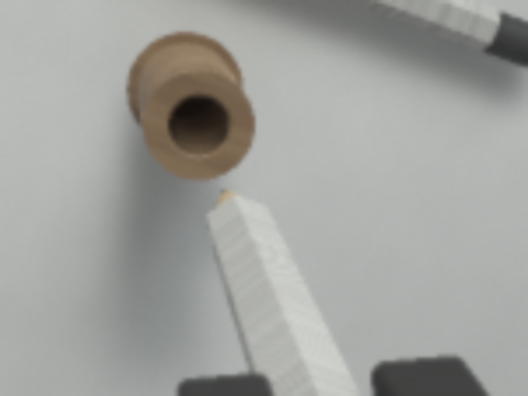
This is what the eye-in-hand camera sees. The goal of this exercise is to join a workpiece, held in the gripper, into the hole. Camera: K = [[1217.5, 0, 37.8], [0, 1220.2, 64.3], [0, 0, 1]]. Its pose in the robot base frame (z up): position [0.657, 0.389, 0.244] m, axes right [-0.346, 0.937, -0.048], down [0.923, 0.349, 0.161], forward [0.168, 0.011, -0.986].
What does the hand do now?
It's lined up and straight, so push it straight in.

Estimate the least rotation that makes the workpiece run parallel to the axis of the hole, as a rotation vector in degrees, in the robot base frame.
[0, 0, 0]

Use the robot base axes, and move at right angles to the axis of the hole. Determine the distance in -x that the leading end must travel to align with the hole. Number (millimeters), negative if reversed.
-0.1

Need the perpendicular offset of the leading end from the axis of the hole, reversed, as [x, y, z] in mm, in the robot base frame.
[0.1, 0.0, 0.0]
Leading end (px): (224, 191)
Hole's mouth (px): (198, 126)
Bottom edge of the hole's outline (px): (198, 156)
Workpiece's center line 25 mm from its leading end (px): (246, 247)
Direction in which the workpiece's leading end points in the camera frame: [0.05, -0.16, 0.99]
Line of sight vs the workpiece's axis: 16 deg
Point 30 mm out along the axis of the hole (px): (215, 168)

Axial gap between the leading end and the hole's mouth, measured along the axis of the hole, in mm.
Unclear when looking along the axis: roughly 30 to 53 mm. A side view would settle it.
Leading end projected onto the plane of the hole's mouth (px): (198, 125)
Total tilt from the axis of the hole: 0 deg
